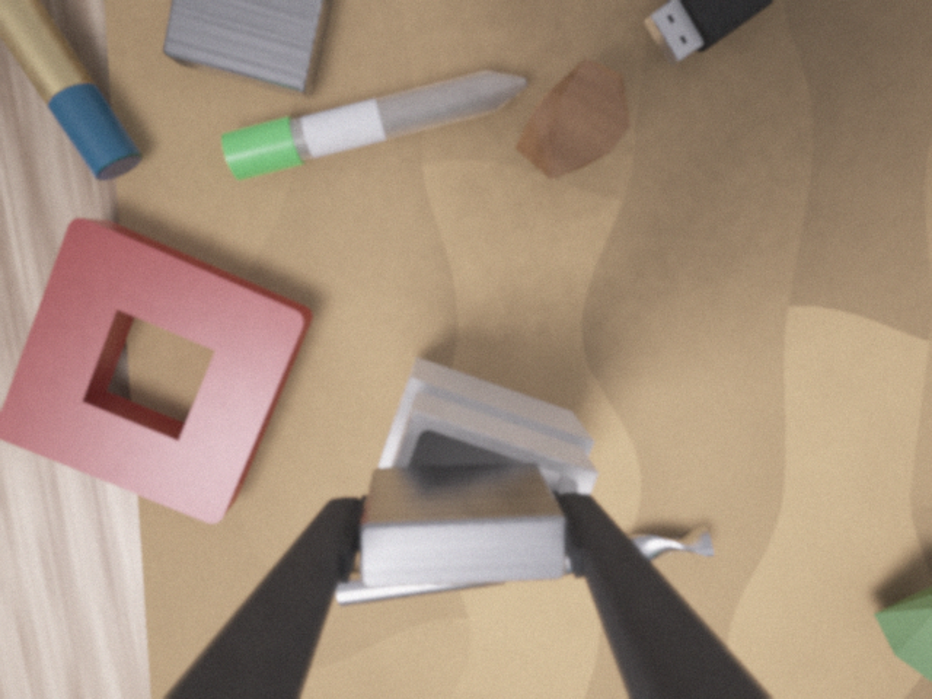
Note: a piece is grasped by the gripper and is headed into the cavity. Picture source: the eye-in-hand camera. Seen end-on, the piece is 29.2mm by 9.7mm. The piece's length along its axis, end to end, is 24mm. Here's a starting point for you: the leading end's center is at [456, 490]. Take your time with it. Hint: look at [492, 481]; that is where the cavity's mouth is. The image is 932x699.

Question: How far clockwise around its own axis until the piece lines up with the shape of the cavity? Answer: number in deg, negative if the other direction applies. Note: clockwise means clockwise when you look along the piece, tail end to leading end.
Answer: 21
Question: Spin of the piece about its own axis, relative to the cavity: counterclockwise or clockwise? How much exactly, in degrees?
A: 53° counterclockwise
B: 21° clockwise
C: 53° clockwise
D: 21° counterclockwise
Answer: D
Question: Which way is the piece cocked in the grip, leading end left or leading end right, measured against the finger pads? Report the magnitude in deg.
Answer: Left, 2°
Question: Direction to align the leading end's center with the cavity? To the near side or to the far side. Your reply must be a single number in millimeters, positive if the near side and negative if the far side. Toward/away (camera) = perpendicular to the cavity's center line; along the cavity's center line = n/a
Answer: 0.5
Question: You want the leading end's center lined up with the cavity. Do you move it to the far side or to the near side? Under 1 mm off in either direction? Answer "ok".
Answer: ok
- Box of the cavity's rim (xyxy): [402, 426, 581, 534]
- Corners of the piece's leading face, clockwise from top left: [375, 469], [535, 464], [535, 510], [377, 515]
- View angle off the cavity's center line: 20°
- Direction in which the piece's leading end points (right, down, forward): [-0.06, -0.16, 0.98]
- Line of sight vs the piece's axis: 21°
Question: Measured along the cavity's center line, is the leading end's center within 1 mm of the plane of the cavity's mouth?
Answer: Yes
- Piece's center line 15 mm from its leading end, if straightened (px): [458, 525]
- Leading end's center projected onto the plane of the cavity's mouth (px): [456, 488]
